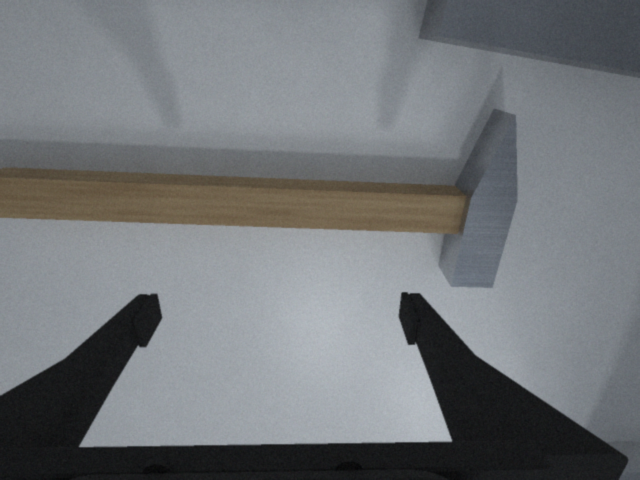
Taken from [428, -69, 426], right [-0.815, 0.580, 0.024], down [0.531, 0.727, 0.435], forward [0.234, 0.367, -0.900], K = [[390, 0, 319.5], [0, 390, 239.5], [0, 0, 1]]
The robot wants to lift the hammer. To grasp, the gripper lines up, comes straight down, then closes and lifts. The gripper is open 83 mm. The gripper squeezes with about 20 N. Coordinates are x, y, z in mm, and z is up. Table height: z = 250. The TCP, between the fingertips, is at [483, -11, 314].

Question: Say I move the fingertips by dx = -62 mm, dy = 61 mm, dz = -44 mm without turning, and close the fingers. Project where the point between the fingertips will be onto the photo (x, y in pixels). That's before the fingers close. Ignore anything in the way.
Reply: [471, 271]

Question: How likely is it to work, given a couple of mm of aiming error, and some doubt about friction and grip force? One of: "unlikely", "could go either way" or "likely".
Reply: could go either way

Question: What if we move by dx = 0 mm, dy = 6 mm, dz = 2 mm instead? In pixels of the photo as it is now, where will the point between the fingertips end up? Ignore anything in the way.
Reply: [290, 318]
